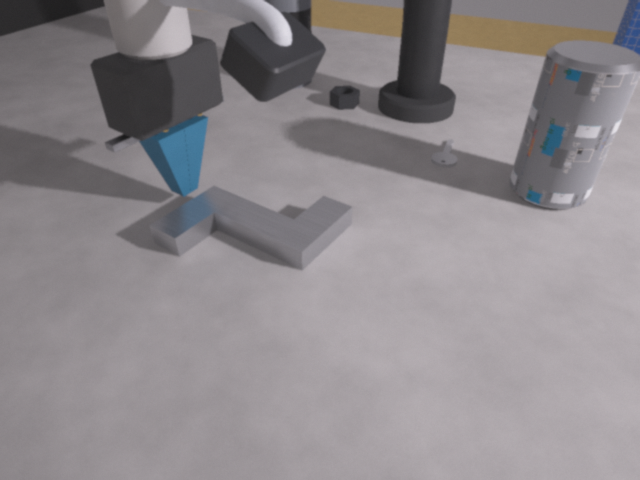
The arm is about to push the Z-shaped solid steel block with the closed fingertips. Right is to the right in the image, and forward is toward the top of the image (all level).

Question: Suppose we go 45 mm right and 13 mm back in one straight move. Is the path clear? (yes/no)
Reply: no
